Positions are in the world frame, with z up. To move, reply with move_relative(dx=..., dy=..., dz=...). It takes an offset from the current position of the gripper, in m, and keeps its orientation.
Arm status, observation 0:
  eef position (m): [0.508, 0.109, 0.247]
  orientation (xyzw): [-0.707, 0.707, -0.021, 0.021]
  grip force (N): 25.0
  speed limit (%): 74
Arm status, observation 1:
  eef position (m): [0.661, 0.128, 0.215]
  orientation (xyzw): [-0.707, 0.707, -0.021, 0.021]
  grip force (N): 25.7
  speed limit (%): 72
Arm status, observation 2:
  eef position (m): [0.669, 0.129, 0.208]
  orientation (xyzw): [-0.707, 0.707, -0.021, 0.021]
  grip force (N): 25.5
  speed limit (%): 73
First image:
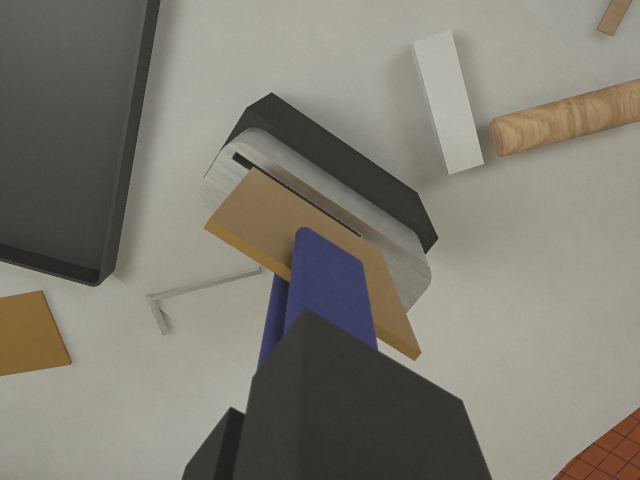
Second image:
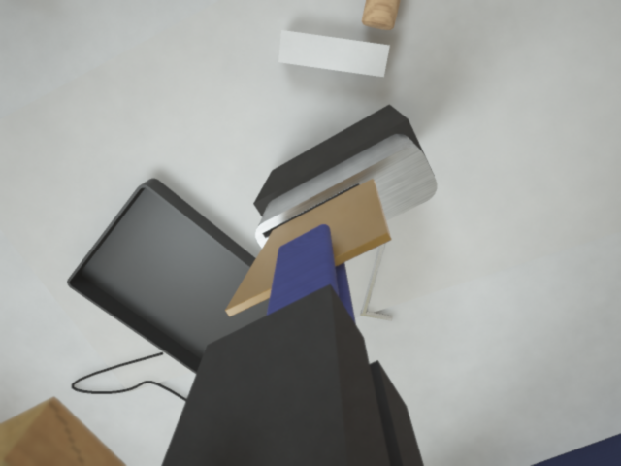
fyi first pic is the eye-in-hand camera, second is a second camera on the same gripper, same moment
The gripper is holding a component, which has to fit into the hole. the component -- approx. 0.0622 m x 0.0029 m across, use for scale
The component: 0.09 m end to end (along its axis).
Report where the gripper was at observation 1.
[0.661, 0.128, 0.215]
